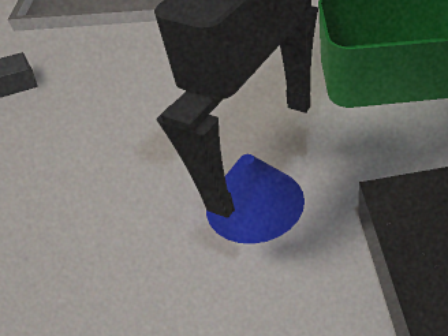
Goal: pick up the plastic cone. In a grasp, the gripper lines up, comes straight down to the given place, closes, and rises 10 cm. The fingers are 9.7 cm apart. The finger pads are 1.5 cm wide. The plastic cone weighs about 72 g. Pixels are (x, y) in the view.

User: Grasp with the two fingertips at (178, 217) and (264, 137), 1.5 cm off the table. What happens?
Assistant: It slips out as the fingers close.
